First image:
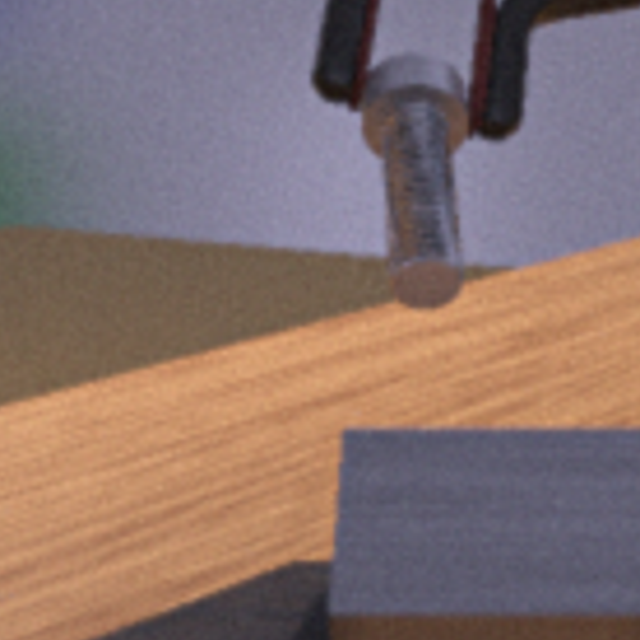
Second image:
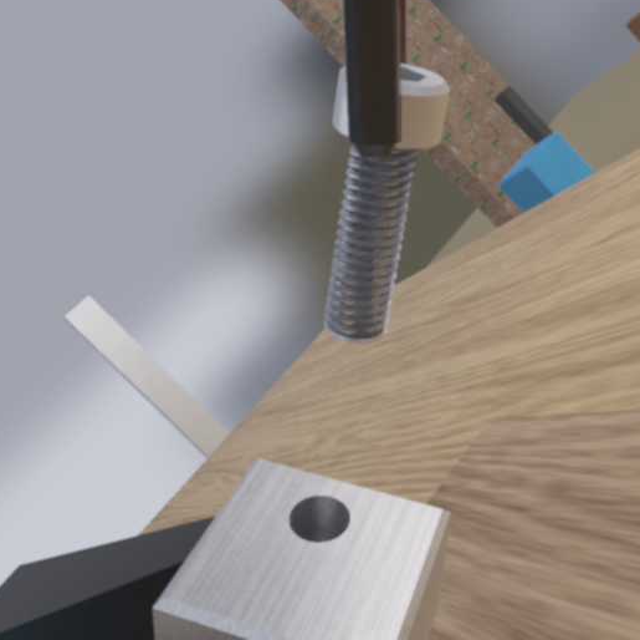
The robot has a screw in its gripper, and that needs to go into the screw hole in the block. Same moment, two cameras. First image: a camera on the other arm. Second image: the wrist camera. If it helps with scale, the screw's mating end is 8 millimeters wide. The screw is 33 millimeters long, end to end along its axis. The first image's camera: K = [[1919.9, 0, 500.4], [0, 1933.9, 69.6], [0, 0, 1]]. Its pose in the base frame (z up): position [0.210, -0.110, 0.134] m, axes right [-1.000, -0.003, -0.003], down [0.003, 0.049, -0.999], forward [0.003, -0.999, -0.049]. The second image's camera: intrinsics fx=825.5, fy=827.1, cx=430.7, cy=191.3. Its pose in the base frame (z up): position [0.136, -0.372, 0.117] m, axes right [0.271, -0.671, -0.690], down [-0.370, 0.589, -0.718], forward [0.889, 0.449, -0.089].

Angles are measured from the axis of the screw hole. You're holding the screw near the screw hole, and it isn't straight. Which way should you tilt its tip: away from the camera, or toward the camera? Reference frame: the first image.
away
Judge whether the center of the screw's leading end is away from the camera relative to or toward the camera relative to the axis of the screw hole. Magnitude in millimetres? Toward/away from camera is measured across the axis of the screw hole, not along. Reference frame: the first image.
2.7 mm away
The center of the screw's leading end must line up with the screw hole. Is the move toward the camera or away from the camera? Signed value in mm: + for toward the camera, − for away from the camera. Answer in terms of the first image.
+2.7
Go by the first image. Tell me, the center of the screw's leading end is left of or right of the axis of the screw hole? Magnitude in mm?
2.4 mm left
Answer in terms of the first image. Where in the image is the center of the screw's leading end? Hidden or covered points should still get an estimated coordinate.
(426, 285)
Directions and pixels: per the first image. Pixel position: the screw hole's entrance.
(443, 513)
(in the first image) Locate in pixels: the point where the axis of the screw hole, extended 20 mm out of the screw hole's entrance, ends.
(448, 343)
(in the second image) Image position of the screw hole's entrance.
(319, 518)
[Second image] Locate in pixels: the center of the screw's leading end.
(354, 328)
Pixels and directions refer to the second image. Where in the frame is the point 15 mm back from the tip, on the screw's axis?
(372, 218)
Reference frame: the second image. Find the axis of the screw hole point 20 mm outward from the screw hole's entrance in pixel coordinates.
(324, 400)
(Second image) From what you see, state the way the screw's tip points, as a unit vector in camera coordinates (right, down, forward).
[-0.17, 0.92, 0.34]
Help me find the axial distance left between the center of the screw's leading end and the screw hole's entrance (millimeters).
30.0
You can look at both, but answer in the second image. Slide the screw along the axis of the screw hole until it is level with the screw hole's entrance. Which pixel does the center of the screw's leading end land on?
(343, 510)
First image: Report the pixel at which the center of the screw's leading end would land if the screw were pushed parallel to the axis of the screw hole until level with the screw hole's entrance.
(417, 529)
